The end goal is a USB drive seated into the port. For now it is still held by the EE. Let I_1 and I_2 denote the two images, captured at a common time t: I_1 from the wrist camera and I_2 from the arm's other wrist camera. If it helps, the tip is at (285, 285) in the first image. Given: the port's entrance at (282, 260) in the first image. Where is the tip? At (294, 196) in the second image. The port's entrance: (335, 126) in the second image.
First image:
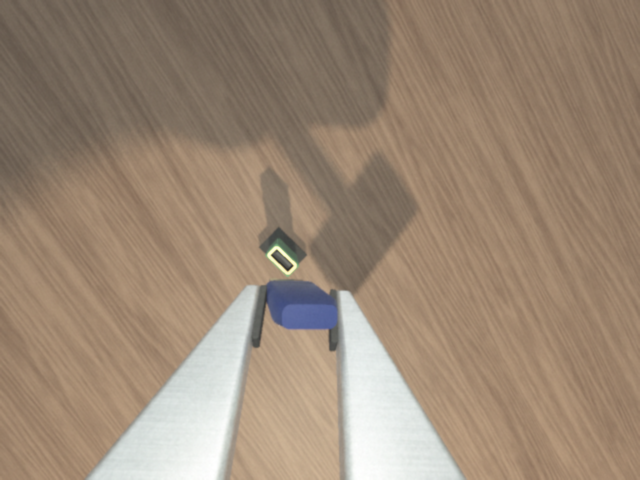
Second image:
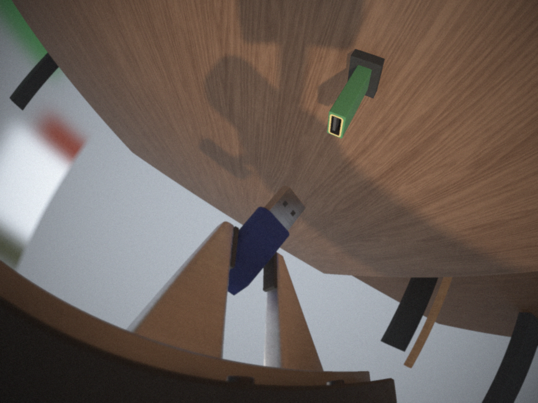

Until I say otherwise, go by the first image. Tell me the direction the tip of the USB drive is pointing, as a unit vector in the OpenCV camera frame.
[-0.23, -0.02, 0.97]
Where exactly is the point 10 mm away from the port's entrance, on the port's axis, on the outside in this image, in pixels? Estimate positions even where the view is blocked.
(282, 263)
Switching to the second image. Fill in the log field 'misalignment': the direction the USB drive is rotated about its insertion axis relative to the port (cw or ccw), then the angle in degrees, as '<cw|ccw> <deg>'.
ccw 41
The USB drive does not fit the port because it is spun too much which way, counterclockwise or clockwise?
counterclockwise
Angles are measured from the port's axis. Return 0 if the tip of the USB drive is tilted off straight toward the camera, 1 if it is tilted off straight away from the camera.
1
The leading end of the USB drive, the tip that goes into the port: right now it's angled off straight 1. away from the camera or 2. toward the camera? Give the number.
1
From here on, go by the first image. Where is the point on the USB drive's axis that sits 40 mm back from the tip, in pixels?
(307, 313)
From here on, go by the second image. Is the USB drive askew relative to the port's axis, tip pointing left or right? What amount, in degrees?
right, 8°
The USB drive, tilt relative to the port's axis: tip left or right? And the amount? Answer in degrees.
right, 8°
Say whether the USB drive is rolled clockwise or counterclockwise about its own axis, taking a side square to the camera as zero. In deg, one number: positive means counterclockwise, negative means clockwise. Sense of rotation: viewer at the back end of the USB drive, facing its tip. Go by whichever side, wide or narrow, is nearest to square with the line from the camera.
-33
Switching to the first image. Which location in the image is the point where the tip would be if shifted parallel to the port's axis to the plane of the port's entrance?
(285, 266)
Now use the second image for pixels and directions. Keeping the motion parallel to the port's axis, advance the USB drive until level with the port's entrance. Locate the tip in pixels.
(338, 122)
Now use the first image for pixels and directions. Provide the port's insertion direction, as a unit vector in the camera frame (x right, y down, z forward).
[-0.11, -0.07, 0.99]
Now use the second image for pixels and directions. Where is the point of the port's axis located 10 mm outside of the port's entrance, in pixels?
(326, 141)
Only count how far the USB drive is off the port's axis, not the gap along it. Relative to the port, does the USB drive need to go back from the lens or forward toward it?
Back from the lens, 3.5 mm.
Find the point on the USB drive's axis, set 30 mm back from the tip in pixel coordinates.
(243, 258)
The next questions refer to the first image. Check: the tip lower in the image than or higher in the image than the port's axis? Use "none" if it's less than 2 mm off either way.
lower
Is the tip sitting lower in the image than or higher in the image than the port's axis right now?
lower
